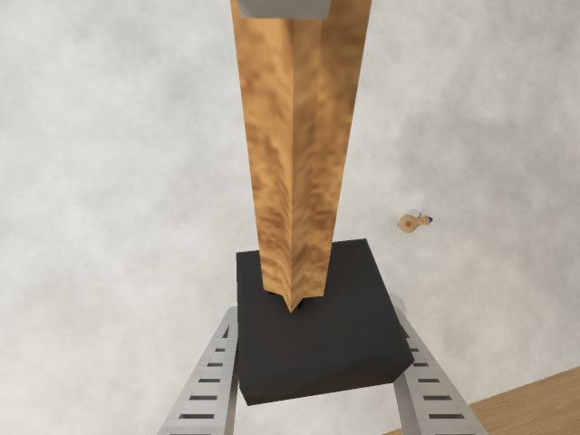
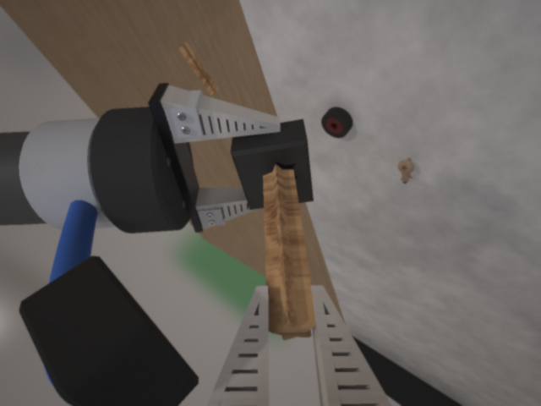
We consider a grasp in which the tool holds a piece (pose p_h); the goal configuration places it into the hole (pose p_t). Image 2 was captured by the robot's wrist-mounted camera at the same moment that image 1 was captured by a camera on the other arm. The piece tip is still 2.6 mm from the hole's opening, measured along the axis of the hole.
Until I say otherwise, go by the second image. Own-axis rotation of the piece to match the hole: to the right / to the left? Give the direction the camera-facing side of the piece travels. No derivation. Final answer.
left
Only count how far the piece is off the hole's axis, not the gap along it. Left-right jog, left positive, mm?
-3 mm
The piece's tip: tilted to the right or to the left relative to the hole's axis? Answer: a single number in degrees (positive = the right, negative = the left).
-1
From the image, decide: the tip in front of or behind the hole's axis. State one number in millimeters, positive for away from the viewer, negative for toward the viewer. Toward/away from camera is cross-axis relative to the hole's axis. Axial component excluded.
0
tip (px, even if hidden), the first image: (294, 285)
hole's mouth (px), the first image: (295, 282)
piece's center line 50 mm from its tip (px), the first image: (297, 144)
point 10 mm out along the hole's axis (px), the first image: (295, 264)
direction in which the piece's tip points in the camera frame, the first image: [0.00, 0.69, 0.72]
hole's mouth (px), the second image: (283, 172)
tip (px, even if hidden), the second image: (279, 175)
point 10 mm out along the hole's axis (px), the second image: (284, 184)
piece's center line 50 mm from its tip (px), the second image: (285, 245)
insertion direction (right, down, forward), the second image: [-0.01, -0.71, 0.71]
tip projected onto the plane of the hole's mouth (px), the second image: (278, 172)
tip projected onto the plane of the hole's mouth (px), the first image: (294, 290)
